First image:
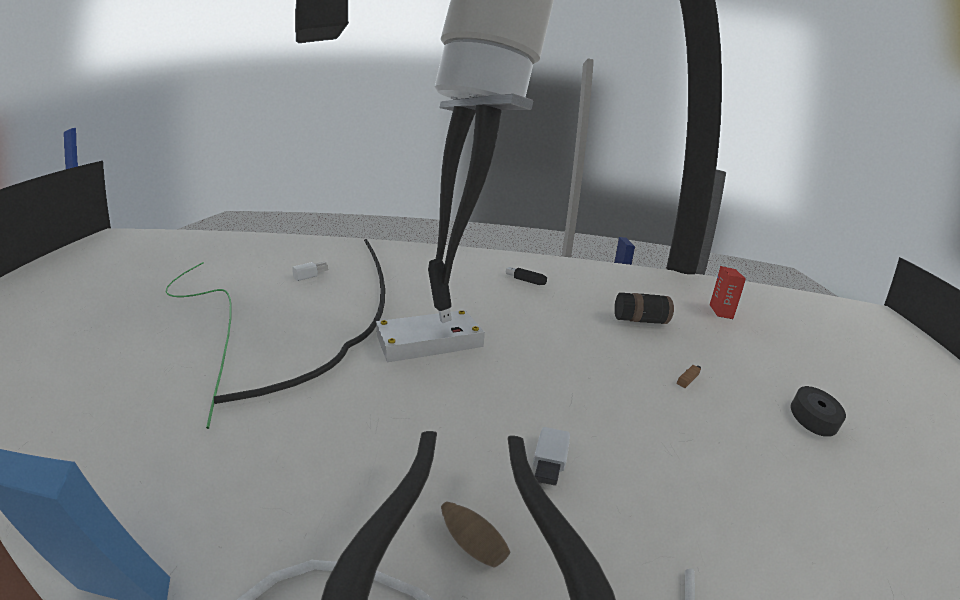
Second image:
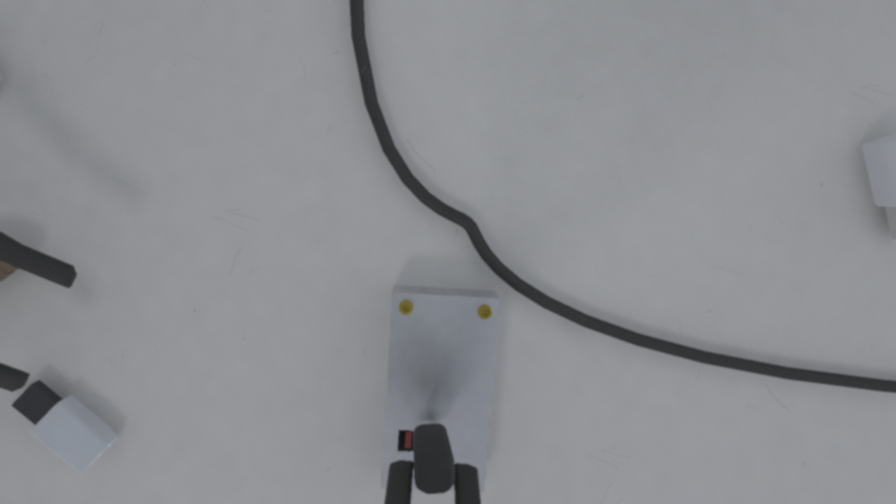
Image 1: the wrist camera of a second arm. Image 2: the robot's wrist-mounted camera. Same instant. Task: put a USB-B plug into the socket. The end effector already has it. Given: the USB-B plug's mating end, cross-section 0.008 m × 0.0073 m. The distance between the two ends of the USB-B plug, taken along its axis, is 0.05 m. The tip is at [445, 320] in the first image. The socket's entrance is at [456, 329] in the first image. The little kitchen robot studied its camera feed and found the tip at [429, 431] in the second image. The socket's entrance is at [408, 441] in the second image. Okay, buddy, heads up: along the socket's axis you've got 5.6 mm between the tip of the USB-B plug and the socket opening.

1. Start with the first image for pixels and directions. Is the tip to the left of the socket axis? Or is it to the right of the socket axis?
left
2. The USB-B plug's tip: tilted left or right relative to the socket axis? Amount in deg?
10° right
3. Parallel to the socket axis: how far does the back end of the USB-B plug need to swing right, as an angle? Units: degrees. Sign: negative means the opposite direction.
10
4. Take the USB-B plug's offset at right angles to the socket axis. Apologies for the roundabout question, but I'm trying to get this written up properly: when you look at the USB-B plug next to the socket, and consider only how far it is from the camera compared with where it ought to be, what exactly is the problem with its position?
It's too far from the camera
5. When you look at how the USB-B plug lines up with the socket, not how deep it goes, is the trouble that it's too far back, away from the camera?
Yes
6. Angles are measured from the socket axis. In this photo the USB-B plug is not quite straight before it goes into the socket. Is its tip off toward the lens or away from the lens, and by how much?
Away from the lens, 3°
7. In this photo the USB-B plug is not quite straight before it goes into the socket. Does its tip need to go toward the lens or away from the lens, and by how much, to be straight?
Toward the lens, 3°
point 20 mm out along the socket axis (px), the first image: [457, 306]
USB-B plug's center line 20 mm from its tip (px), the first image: [441, 297]
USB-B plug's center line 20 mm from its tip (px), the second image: [431, 447]
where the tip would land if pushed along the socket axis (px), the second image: [428, 424]
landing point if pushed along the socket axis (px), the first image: [445, 326]
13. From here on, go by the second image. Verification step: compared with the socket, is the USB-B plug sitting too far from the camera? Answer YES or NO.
NO
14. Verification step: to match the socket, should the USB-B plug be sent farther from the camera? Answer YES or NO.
YES
